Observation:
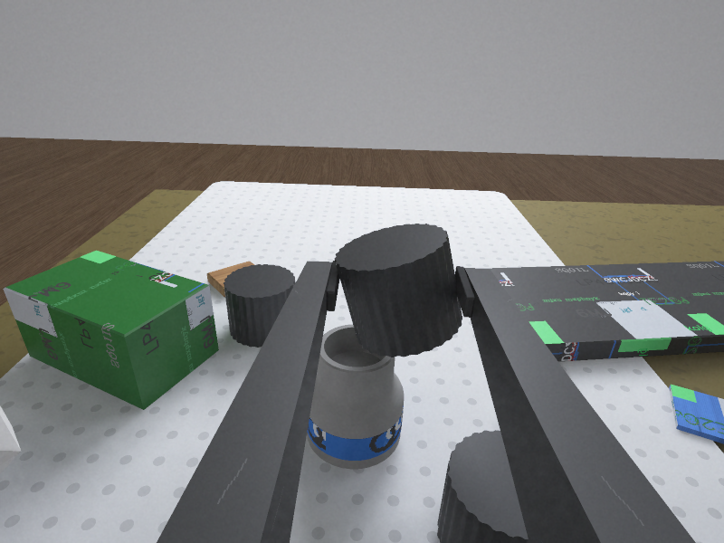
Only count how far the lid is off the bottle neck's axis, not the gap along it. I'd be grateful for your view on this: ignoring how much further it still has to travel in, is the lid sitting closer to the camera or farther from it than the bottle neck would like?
closer
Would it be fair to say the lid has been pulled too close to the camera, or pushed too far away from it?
pulled
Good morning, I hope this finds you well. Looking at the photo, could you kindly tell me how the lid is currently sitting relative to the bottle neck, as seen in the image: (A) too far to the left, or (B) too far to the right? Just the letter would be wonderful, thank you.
B
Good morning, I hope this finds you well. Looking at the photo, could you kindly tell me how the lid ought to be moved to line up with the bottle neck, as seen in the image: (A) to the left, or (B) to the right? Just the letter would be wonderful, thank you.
A
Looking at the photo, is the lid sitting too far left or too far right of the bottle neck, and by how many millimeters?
Too far right, 15 mm
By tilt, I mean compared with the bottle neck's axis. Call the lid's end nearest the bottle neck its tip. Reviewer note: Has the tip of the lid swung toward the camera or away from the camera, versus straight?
The tip has swung 3° toward the camera.
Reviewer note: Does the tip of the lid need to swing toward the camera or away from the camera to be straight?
The tip needs to swing 3° away from the camera.
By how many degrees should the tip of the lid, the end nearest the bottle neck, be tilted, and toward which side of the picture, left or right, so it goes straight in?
16° to the left
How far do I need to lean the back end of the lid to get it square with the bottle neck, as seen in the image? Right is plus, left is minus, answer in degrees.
16°
